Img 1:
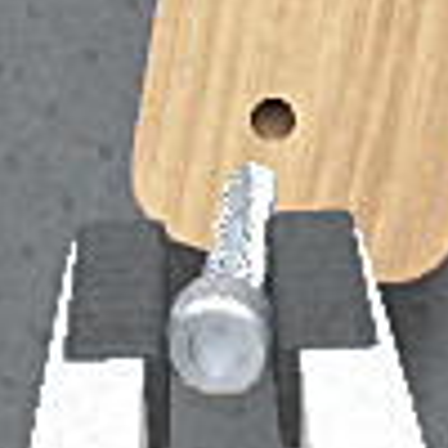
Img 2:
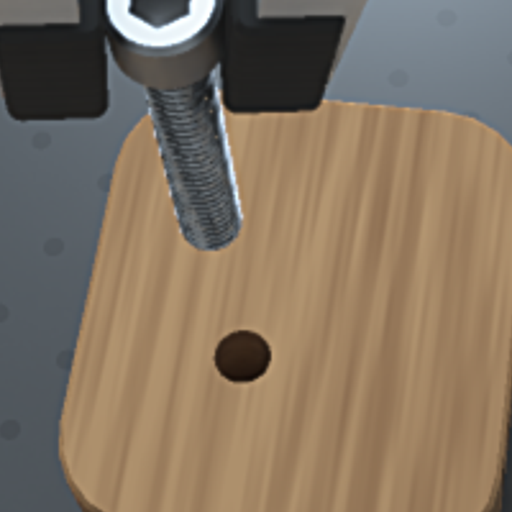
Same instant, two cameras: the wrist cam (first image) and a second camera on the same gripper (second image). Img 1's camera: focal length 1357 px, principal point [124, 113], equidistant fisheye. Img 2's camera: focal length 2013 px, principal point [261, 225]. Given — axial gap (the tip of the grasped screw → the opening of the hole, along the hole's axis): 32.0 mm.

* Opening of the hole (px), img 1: [273, 120]
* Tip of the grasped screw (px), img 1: [252, 187]
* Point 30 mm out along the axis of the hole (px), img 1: [254, 182]
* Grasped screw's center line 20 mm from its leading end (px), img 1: [238, 253]
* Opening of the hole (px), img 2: [242, 356]
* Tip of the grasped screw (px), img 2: [211, 224]
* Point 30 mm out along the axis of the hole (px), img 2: [213, 234]
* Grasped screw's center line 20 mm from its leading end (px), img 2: [189, 129]
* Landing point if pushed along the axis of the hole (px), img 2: [242, 356]
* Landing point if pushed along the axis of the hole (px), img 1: [273, 119]

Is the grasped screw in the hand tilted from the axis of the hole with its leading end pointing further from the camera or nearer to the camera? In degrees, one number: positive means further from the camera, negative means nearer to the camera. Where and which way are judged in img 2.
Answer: 2.9

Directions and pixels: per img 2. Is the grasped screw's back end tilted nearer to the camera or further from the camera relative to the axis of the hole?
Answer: Nearer

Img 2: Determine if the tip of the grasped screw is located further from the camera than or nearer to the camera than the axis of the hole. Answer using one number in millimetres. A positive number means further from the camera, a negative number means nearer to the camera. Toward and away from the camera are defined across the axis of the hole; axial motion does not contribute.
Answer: 0.0

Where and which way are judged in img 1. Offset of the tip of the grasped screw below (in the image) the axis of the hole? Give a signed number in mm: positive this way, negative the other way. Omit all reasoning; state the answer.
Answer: 0.0
